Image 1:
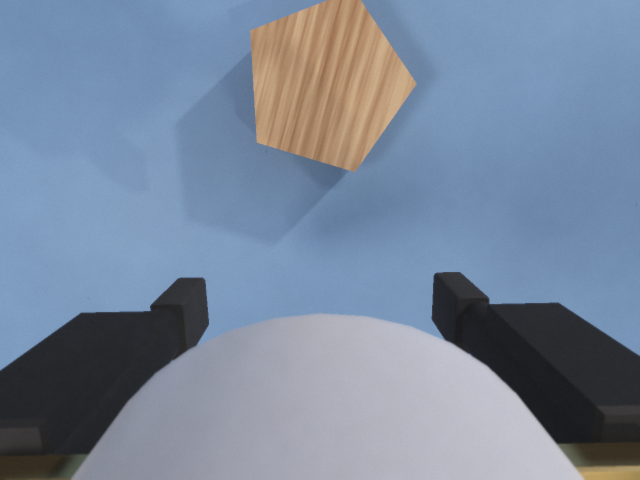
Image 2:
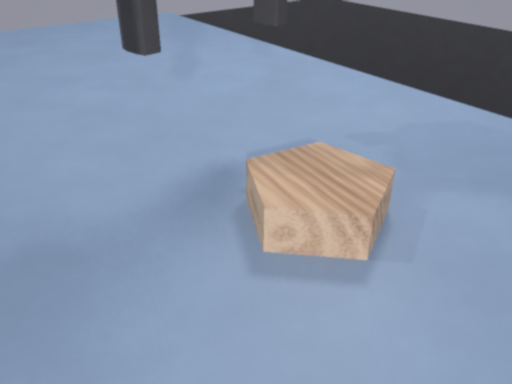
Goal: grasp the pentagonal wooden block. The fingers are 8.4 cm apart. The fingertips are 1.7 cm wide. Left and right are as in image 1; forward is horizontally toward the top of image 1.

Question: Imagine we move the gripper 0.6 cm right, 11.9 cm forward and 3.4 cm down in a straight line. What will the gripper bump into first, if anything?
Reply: Nothing
